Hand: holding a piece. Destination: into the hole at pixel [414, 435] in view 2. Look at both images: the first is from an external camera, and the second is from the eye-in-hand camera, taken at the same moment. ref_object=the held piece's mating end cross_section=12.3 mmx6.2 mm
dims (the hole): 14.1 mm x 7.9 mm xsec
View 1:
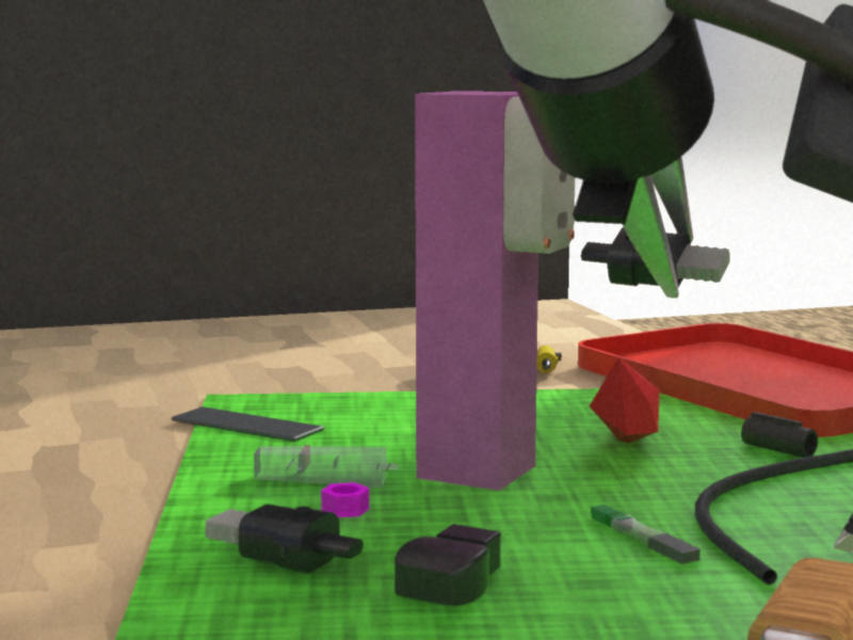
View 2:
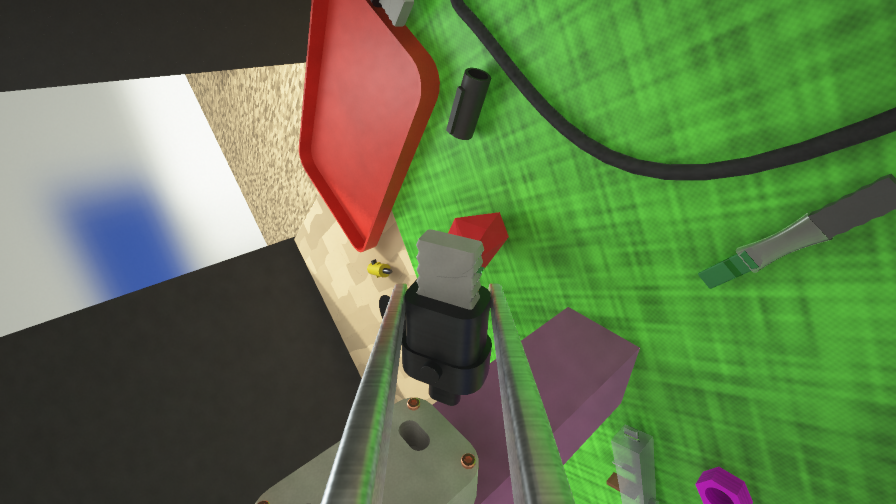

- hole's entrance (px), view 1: [562, 220]
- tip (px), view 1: [584, 251]
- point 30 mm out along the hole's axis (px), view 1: [623, 224]
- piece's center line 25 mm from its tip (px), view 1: [635, 256]
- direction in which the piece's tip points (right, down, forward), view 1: [-0.89, -0.12, 0.44]
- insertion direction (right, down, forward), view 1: [-0.90, -0.08, 0.44]
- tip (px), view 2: [444, 396]
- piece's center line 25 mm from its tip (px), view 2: [446, 347]
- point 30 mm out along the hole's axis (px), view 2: [410, 380]
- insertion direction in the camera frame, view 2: [0.00, 0.85, 0.53]
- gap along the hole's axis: 12.0 mm
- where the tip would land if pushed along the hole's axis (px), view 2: [444, 417]
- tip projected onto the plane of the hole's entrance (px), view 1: [560, 249]
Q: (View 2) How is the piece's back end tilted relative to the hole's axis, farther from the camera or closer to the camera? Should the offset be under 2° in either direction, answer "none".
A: none
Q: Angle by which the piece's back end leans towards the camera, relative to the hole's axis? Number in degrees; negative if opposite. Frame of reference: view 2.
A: -1
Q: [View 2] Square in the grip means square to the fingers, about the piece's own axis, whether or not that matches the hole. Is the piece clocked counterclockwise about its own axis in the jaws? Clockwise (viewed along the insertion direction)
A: no
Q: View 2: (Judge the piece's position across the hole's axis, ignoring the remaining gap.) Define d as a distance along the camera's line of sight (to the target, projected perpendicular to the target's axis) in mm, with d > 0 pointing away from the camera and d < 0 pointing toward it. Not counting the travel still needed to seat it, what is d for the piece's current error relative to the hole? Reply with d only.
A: 6.9
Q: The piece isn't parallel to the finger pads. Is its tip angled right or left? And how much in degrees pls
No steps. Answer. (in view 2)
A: 2° left
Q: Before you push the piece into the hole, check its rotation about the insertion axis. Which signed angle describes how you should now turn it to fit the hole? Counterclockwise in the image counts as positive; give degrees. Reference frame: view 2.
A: -25°
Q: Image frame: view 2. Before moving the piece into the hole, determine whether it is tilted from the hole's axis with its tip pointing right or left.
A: left
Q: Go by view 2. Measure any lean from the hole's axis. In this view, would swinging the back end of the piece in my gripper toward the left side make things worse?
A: No
